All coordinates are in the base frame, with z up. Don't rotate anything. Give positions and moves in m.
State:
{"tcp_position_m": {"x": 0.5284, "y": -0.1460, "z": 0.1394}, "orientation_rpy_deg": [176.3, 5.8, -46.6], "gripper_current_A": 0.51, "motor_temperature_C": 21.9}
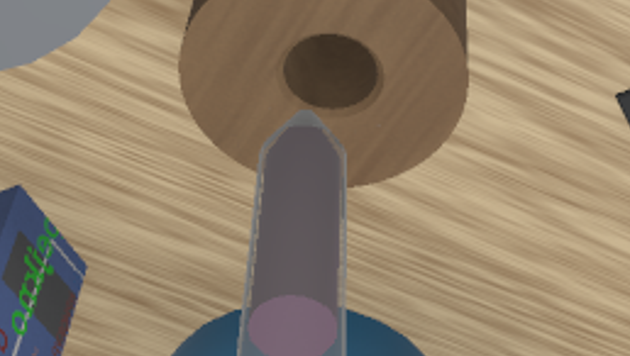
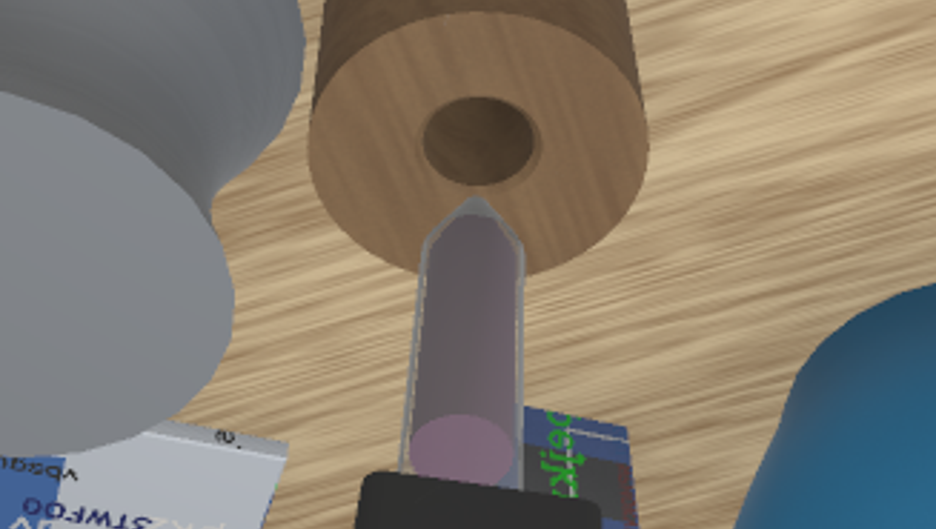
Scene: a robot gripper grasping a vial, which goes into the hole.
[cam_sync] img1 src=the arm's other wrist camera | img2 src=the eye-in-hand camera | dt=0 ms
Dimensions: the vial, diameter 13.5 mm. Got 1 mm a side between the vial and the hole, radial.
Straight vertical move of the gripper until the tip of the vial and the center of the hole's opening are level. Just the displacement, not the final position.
{"x": 0.0000, "y": 0.0000, "z": -0.0077}

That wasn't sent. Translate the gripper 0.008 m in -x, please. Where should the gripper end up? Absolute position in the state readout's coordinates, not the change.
{"x": 0.5204, "y": -0.1460, "z": 0.1394}

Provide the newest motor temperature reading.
21.9 C
